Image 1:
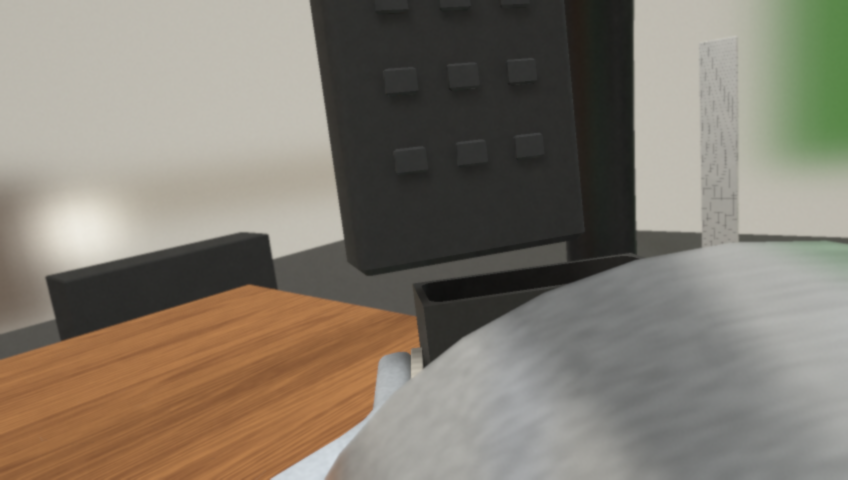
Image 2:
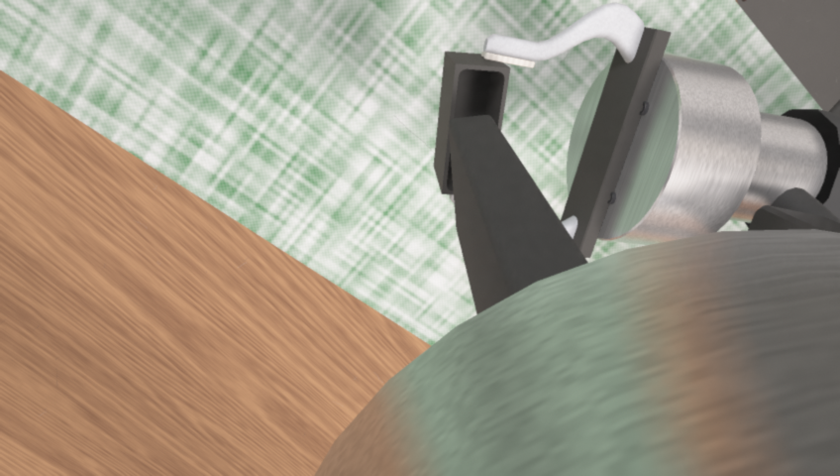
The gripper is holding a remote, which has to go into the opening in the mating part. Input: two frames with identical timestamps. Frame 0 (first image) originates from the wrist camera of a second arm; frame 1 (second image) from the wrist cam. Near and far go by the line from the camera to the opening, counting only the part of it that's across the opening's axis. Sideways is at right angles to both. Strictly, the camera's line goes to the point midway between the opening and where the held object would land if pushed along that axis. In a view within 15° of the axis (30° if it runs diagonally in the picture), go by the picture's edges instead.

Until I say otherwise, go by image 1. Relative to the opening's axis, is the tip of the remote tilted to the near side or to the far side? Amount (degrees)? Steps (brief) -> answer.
If it were straight, the remote would be seen about 80° from end-on
It's seen about 81° from end-on
Its back end leans 81 - 80 = 1° to the far side, so its tip points to the near side
Answer: Near side, 1°
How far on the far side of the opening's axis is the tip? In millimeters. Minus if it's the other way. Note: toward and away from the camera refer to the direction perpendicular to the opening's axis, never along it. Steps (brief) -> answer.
Image 1: tip at (466, 253), opening at (538, 277)
Image 2: tip at (473, 175), opening at (474, 134)
Let g be the gap along the axis, d the offset away from image 1's camera, and s the offset to the right in image 1
s ≈ -12.2 mm
In image 1 it looks 5.1 mm out along the axis: 0.97 g + 0.23 d + 0.01 s = 5.1
In image 2 it looks 11.5 mm out along the axis: 0.3 g - 0.74 d - 0.6 s = 11.5
Solving: g = 6.1 mm, d = -3.2 mm
Answer: -3.2
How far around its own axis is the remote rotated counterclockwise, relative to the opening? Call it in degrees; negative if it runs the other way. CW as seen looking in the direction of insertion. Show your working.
Across its tip, its midline runs from (360, 271) to (562, 236)
Matched to the opening, that would run from (358, 268) to (570, 238)
So it's rolled about 10° counterclockwise
Answer: 10
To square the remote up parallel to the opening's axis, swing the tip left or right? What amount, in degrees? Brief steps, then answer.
Tip at (466, 253)
30 mm back along its center line: (446, 78)
If it were straight, that would be at (448, 78)
The difference has a component of 2.3 px left
At about 5.95 px/mm, that's 2.3 / 5.95 = 0.4 mm
Its back end leans asin(0.4 / 30) = 1° that way, so its tip points right
Answer: Left, 1°
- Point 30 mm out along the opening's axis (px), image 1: (523, 107)
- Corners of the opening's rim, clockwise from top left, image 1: (420, 284), (627, 254), (669, 269), (430, 303)
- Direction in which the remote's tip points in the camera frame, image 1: [0.13, 0.98, 0.13]
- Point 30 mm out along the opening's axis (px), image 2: (491, 161)
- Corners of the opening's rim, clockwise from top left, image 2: (459, 68), (505, 72), (488, 193), (445, 190)
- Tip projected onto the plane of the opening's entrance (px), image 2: (470, 169)
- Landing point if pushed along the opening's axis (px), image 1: (470, 286)
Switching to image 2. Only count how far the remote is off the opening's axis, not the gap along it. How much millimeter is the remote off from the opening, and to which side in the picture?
6.8 mm to the left
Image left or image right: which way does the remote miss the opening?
Image left
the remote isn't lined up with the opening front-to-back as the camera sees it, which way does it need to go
forward, toward the camera
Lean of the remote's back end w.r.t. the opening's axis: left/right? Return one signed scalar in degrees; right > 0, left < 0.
-1
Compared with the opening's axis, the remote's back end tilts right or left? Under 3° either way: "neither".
neither
